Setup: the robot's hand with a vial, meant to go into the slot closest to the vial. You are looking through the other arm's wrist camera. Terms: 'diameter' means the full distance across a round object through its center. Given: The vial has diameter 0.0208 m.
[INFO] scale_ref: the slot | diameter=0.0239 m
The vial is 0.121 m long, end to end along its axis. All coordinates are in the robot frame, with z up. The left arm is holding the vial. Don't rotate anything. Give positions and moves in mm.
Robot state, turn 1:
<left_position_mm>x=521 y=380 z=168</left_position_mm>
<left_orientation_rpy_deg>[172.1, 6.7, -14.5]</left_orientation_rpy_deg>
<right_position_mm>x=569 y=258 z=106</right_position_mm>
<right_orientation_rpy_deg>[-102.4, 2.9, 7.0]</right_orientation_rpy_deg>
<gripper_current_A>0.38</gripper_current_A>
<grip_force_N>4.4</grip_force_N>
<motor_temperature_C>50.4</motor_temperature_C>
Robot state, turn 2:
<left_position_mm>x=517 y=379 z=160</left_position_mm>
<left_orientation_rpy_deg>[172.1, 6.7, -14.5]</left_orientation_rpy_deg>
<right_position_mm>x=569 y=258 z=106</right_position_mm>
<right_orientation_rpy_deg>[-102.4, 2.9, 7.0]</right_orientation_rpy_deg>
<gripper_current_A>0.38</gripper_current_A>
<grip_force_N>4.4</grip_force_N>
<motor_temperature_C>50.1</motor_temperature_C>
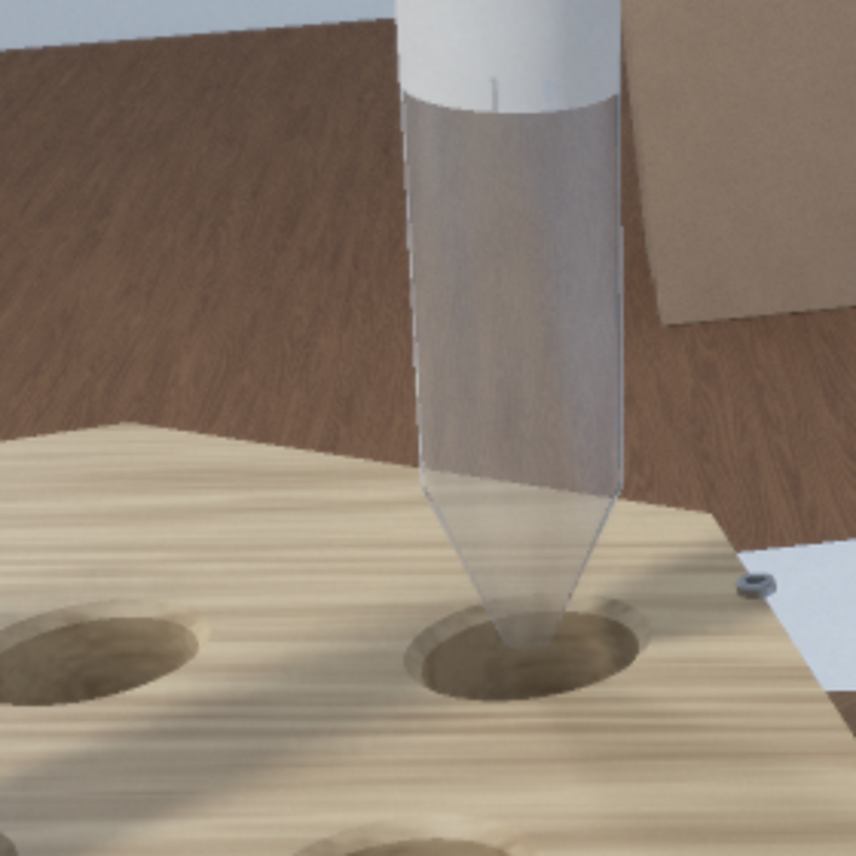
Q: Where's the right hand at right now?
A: x=569 y=258 z=106

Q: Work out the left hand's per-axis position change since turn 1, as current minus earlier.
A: x=-4 y=-1 z=-8

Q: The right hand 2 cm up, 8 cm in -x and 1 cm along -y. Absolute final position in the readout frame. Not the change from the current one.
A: x=489 y=248 z=126

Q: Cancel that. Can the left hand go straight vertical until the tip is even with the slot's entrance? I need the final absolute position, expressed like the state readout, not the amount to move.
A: x=517 y=379 z=158
